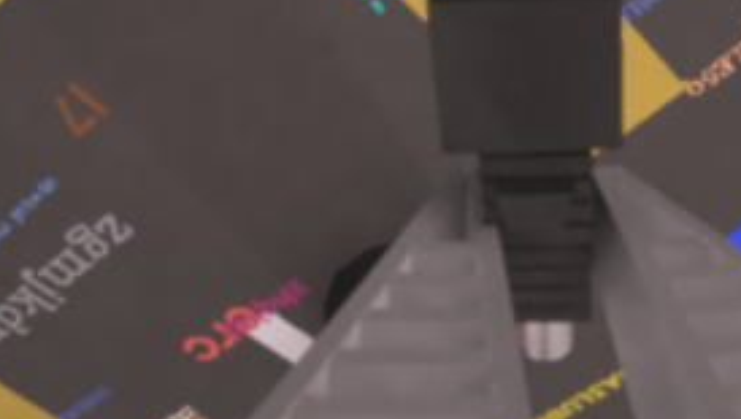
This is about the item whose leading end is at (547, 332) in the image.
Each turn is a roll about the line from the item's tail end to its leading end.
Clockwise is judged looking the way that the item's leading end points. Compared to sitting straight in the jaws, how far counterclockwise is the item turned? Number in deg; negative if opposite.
-7
